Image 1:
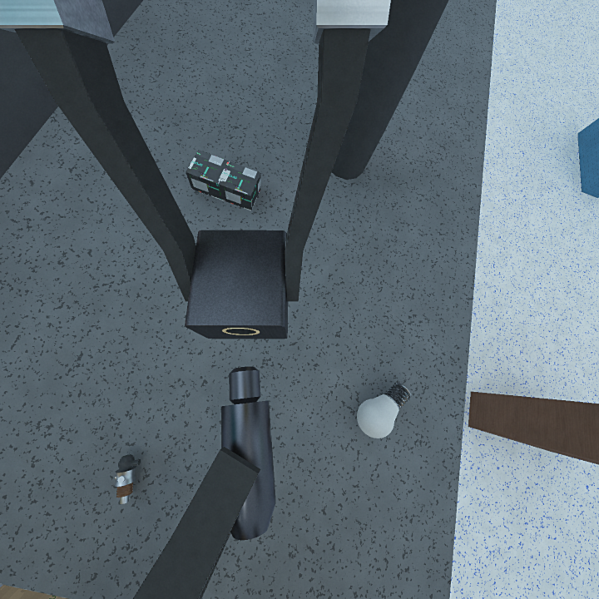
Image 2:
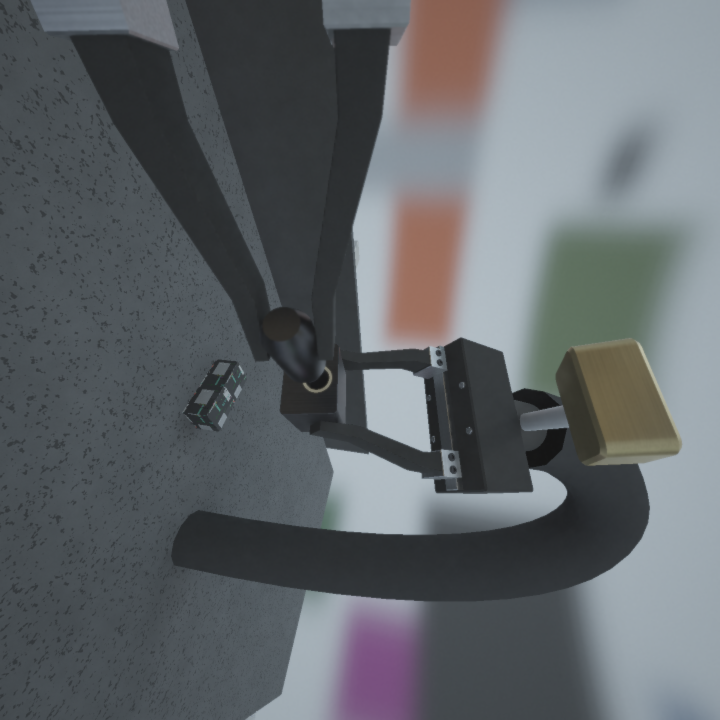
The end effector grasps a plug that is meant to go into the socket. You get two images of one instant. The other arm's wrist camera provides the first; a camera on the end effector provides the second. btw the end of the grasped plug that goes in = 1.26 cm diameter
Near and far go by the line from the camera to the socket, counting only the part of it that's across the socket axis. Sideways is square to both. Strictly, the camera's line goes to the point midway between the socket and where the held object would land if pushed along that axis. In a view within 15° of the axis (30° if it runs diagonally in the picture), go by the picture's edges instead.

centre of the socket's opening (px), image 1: (241, 331)
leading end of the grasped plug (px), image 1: (244, 368)
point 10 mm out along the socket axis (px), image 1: (239, 354)
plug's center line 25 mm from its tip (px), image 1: (246, 433)
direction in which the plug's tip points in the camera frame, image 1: [-0.11, -0.93, 0.35]
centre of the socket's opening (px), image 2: (317, 378)
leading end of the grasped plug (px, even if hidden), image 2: (310, 371)
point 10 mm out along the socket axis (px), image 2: (313, 371)
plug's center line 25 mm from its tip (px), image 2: (300, 354)
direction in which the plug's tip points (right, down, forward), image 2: [0.01, 0.31, 0.95]
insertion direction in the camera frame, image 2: [0.05, 0.42, 0.91]
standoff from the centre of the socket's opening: 16 mm
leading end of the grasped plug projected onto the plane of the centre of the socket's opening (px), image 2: (315, 382)
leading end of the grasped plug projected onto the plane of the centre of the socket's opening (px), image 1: (246, 331)

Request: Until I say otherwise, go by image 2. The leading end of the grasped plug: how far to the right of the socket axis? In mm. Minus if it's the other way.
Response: -2

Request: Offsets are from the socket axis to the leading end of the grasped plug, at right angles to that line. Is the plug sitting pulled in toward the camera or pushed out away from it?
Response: Pulled in toward the camera, 2 mm.

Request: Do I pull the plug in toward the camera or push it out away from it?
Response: Push it out away from the camera, 2 mm.

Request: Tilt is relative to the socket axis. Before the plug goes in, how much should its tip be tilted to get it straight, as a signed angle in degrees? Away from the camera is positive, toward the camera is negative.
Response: -7°

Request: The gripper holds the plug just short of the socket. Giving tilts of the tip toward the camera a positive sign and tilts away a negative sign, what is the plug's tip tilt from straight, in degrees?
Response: -7°
